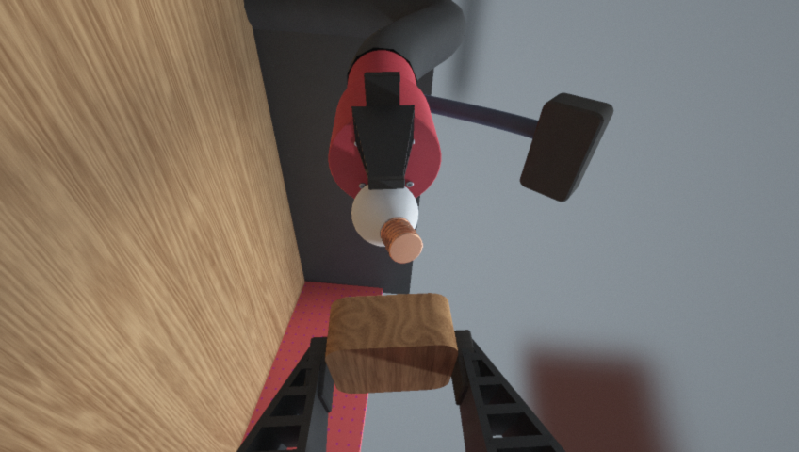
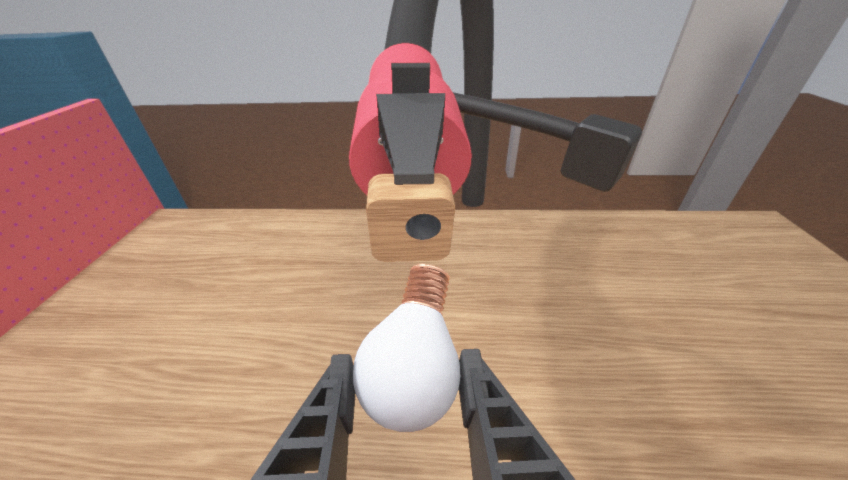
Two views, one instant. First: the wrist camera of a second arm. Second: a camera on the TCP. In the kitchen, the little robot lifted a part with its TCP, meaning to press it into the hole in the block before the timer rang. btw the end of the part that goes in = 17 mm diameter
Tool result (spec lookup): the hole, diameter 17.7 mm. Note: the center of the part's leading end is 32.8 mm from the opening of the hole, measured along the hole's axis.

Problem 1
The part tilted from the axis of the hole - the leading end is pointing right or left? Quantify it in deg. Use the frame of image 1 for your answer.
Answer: right, 15 degrees
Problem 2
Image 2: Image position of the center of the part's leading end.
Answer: (430, 273)
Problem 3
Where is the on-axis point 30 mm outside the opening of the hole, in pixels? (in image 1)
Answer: (396, 255)
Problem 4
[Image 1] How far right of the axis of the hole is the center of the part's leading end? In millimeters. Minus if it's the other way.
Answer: 4.9
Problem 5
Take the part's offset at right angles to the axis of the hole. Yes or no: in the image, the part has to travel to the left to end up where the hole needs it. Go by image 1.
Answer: Yes
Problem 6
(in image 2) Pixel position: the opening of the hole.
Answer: (423, 227)
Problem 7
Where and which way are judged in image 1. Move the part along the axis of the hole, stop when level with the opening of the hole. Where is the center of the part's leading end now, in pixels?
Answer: (412, 313)
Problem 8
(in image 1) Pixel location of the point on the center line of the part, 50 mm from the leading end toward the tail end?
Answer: (380, 205)
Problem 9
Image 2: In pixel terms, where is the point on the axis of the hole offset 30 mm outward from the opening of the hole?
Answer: (427, 275)
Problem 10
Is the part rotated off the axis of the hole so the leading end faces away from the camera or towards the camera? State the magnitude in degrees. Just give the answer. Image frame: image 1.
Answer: towards, 16 degrees
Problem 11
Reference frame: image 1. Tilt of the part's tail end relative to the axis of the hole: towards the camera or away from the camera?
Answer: away
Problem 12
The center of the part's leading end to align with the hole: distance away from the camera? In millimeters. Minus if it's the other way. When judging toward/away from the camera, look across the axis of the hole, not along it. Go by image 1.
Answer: 0.5
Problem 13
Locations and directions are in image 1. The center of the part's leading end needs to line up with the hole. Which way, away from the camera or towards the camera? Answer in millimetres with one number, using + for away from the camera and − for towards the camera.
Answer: 0.5
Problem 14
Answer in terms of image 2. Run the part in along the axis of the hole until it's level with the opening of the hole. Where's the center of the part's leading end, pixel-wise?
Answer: (425, 219)
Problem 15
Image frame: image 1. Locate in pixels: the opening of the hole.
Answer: (399, 314)
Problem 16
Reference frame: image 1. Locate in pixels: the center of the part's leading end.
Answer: (406, 248)
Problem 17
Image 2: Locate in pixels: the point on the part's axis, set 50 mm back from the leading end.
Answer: (398, 405)
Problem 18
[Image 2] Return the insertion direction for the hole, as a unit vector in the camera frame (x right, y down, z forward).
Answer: [-0.05, -0.71, 0.70]
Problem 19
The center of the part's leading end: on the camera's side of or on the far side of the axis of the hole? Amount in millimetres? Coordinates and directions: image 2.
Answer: camera's side, 4.8 mm
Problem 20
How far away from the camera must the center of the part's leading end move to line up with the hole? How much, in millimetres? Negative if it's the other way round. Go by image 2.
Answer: 4.8
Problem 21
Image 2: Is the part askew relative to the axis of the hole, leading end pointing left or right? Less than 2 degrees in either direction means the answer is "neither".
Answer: right
